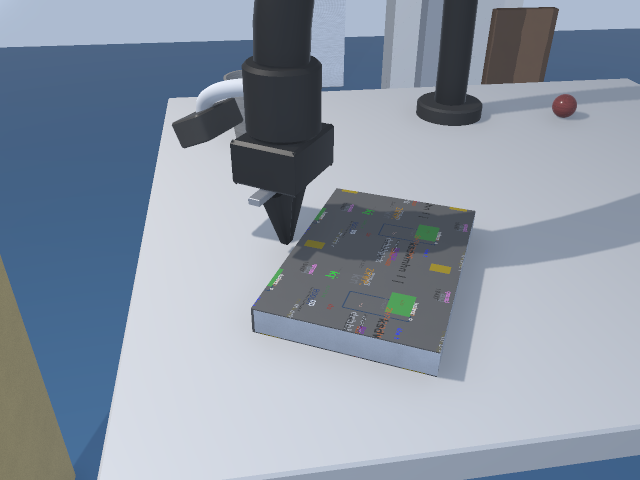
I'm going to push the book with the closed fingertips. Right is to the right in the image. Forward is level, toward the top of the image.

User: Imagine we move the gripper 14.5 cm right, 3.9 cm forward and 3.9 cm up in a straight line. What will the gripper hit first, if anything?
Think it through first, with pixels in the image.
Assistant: Path of the gripper's tip: (286, 242) to (447, 183)
Height above the table: 0.9 cm to 4.7 cm
After 1.5 cm, a finger hits the book at (310, 224).
Answer: The book
